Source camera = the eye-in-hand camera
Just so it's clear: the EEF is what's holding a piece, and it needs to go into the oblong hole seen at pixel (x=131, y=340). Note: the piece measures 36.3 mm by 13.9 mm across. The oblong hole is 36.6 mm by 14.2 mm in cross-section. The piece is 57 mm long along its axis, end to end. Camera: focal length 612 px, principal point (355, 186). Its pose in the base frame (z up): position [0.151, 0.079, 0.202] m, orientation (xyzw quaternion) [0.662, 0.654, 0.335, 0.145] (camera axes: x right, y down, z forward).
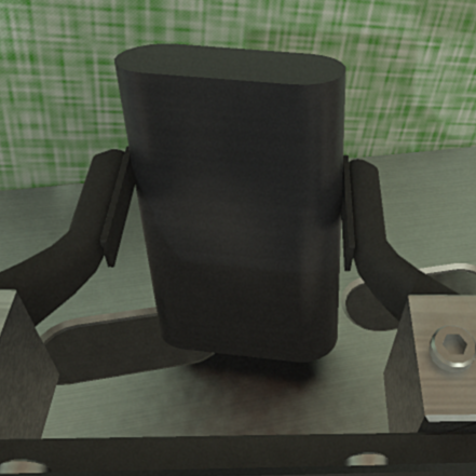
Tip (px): (249, 330)
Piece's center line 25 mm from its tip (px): (242, 229)
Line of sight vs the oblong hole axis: 38°
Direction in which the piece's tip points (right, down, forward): [-0.04, 0.86, 0.51]
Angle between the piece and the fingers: 106°
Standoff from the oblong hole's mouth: 4.7 mm
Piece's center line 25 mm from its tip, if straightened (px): (244, 242)
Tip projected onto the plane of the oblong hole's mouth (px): (249, 344)
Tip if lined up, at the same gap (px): (128, 326)

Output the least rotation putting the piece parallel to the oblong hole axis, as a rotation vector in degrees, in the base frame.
[0, 9, 0]

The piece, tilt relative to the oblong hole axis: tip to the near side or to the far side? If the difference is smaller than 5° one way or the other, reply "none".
Near side

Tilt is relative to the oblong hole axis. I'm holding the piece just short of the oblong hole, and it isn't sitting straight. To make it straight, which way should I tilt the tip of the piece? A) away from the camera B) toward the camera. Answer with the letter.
A

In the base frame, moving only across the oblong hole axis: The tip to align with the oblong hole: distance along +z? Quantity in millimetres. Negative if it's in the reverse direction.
-5.6

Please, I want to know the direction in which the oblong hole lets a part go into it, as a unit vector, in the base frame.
[1.00, 0.00, 0.00]

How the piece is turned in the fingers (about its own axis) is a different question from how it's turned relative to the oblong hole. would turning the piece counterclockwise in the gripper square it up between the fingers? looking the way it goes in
yes

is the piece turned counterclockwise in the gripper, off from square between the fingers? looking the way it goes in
no

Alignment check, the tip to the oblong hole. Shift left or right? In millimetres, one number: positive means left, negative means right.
23.0

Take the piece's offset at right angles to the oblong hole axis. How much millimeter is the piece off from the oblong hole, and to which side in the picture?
23.0 mm to the right

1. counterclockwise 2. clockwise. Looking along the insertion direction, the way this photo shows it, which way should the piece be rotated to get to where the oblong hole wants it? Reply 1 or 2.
1

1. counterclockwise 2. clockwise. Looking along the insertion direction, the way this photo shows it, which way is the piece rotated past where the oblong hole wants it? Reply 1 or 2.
2
